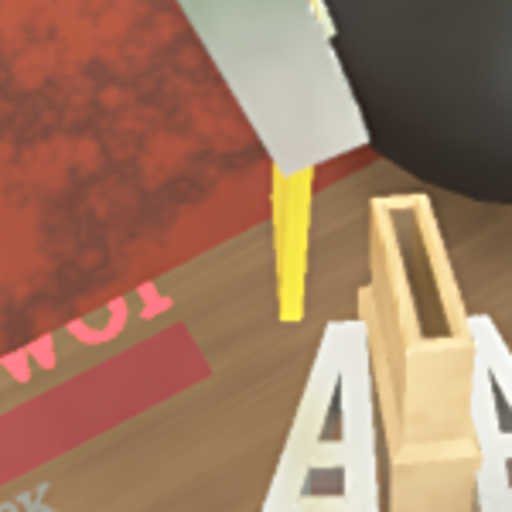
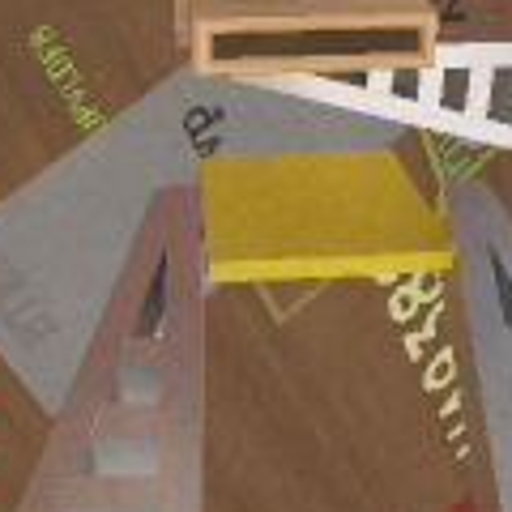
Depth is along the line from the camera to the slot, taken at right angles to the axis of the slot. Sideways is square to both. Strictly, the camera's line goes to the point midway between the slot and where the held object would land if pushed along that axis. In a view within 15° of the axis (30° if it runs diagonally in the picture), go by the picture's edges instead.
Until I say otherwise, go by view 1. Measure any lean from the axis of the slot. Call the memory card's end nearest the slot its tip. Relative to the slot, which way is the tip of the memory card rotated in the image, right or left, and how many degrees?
Left, 6 degrees

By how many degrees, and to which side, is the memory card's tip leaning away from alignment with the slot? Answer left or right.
6 degrees, left

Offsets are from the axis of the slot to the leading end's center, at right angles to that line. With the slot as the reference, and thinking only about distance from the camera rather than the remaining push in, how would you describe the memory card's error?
Further from the camera than the target

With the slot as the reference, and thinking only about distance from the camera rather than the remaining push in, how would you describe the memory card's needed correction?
Closer to the camera

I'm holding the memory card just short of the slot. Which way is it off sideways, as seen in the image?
Left.
